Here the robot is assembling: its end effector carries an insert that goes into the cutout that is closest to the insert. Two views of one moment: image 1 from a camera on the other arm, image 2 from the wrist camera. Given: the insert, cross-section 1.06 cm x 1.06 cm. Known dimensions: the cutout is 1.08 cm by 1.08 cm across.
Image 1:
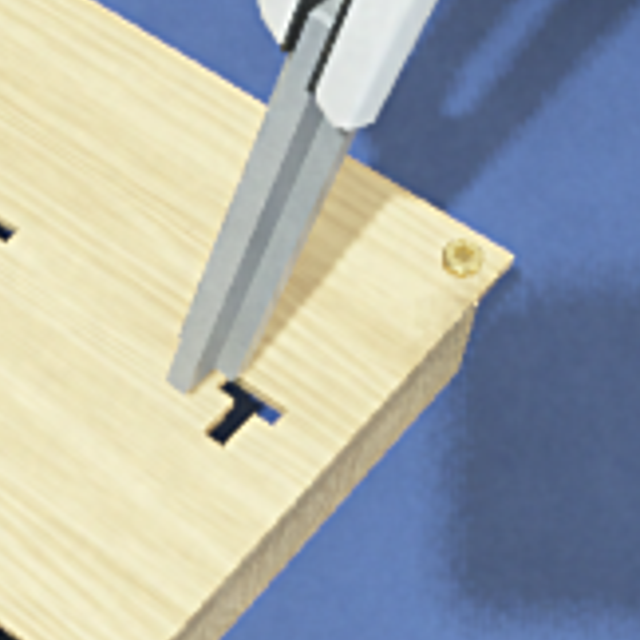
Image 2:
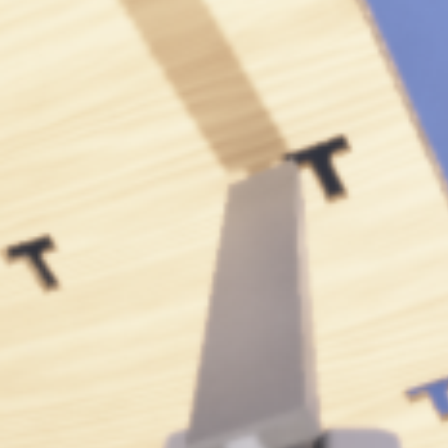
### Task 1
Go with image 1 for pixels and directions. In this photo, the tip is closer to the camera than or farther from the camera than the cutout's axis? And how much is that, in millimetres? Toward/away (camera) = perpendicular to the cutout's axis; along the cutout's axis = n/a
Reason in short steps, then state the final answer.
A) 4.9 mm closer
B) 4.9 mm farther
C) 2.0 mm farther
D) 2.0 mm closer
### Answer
Image 1: tip at [195, 369], cutout at [236, 414]
Image 2: tip at [274, 200], cutout at [324, 173]
Let g be the gap along the axis, d the offset away from image 1's camera, and s the offset to the right in image 1
s ≈ -6.2 mm
In image 1 it looks 6.0 mm out along the axis: 0.52 g + 0.85 d + 0.02 s = 6.0
In image 2 it looks 4.6 mm out along the axis: 0.49 g - 0.42 d - 0.77 s = 4.6
Solving: g = 3.8 mm, d = 4.9 mm
Answer: B
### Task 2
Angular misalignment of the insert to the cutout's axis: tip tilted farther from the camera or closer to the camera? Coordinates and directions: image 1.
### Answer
Closer
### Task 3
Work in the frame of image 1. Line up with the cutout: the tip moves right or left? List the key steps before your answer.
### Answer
Tip at [195, 369], cutout at [236, 414]
Gap along the axis ≈ 3.9 mm
Pushed straight in, it lands at [195, 384]
Its miss has a component of 42.6 px left
Scale that way ≈ 6.89 px/mm
Offset = 42.6 / 6.89 = 6.2 mm
Answer: Right
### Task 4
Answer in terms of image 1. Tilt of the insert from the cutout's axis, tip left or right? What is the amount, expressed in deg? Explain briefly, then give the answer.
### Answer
Tip at [195, 369]
50 mm back along its center line: [294, 134]
If it were straight, that would be at [205, 140]
The difference has a component of 88.3 px right
At about 8.43 px/mm, that's 88.3 / 8.43 = 10.5 mm
Its tail end leans asin(10.5 / 50) = 12° that way, so its tip points left
Answer: 12° left
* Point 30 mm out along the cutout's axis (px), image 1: [246, 293]
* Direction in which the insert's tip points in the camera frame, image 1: [-0.13, 0.44, 0.89]
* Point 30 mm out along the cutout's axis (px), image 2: [318, 287]
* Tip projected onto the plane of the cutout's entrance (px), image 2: [276, 188]
